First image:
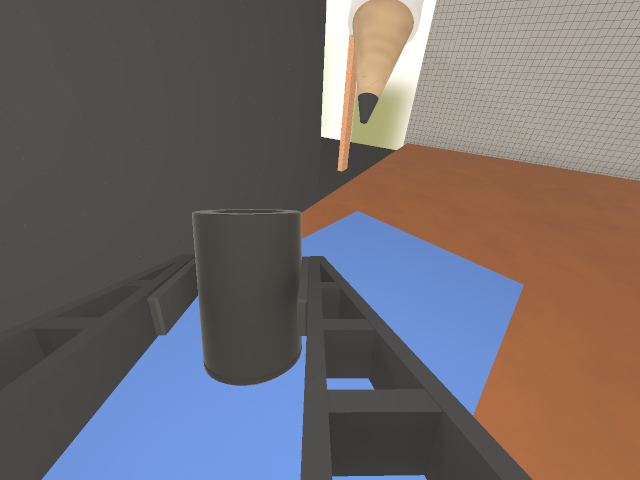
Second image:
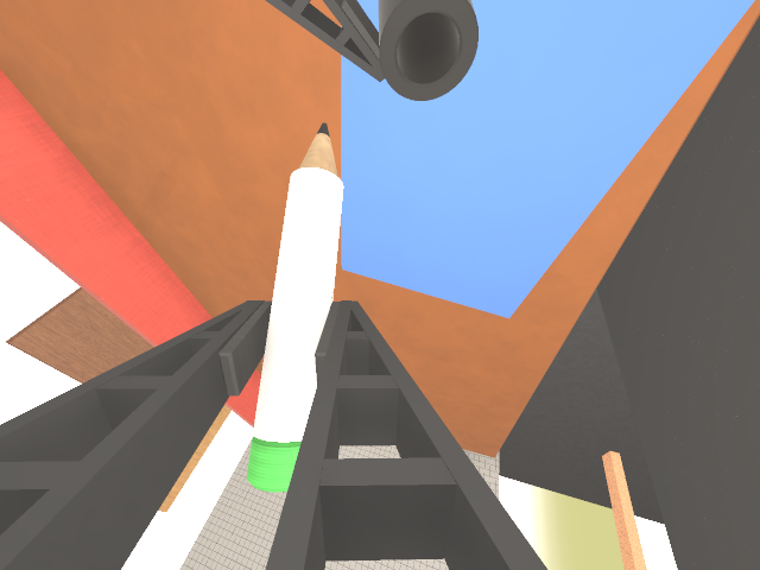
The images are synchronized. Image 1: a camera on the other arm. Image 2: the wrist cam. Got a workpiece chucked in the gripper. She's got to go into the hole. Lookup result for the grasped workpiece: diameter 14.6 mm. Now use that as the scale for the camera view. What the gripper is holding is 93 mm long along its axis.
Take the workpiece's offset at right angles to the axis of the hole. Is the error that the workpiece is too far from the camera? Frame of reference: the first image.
No
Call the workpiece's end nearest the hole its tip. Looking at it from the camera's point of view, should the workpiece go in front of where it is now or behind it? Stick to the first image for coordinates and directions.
behind
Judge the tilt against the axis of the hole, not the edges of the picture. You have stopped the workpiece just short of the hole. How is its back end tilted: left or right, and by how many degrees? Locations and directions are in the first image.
Right, 11°
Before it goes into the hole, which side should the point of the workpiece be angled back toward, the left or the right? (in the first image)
It should be angled back toward the right.
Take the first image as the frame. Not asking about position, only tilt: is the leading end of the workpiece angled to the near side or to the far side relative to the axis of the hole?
Near side
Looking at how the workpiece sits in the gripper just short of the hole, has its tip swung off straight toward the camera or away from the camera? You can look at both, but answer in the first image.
Its tip has swung 5° toward the camera.
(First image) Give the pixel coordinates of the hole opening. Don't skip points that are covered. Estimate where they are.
[249, 211]
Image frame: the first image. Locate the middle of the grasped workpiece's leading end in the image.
[363, 122]
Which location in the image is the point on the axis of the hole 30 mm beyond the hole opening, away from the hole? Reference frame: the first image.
[245, 96]
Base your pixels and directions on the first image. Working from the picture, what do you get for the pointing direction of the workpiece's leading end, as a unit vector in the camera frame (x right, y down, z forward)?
[-0.19, 0.98, 0.06]
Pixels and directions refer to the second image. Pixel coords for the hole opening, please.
[427, 53]
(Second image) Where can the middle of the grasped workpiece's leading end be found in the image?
[324, 124]
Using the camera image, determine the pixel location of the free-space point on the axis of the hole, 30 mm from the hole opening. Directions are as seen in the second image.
[437, 119]
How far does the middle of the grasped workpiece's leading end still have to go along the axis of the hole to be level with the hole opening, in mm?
19.8 mm
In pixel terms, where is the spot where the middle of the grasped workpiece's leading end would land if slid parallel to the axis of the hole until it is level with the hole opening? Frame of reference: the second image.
[328, 83]
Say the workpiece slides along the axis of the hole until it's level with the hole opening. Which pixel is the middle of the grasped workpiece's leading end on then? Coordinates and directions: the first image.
[360, 215]
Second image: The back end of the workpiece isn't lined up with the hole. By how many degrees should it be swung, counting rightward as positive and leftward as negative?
+4°
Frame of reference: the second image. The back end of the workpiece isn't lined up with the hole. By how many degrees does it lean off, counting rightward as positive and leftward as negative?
-4°
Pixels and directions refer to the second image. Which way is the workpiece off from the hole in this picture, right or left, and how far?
Left, 31.0 mm
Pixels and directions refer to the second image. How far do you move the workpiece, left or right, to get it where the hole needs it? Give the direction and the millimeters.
31.0 mm right
